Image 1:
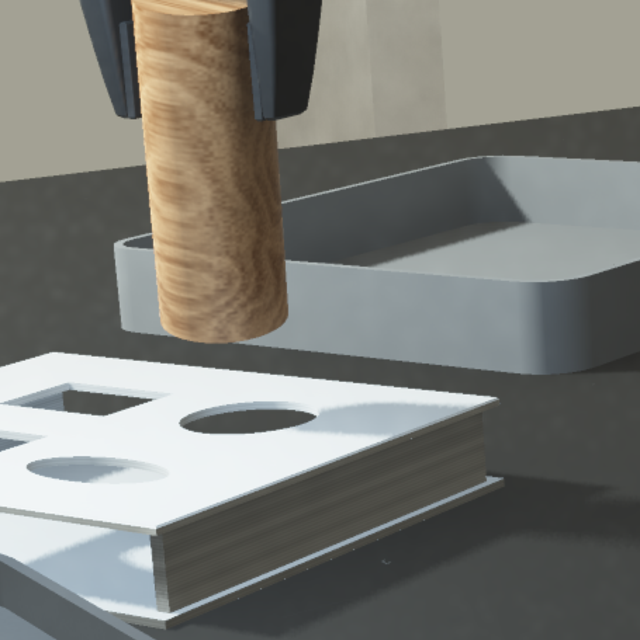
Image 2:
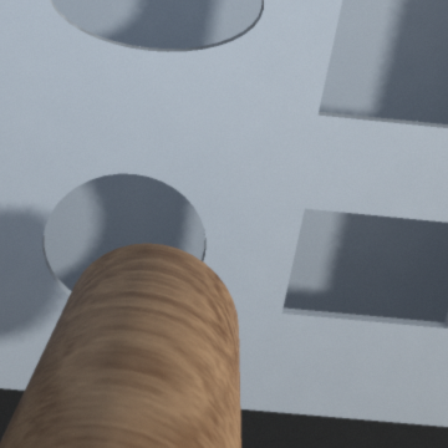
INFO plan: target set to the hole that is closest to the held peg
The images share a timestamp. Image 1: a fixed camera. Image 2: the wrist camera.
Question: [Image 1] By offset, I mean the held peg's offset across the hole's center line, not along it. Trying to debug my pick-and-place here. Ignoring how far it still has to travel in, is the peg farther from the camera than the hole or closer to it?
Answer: Farther
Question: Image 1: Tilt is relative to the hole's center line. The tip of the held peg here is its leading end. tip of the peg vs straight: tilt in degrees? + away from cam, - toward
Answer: +13.3°
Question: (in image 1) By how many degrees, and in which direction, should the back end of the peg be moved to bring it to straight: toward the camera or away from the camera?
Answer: 13.3°, away from the camera
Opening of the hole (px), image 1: (249, 417)
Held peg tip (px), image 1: (224, 316)
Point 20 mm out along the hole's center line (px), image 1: (240, 320)
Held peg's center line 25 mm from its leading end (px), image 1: (215, 200)
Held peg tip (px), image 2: (151, 325)
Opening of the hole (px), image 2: (124, 246)
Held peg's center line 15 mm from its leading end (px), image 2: (139, 382)
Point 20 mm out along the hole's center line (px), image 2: (124, 321)
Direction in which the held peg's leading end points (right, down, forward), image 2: [0.14, -0.16, 0.98]
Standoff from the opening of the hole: 20.7 mm
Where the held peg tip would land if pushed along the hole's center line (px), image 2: (147, 247)
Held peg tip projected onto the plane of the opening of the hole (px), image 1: (233, 416)
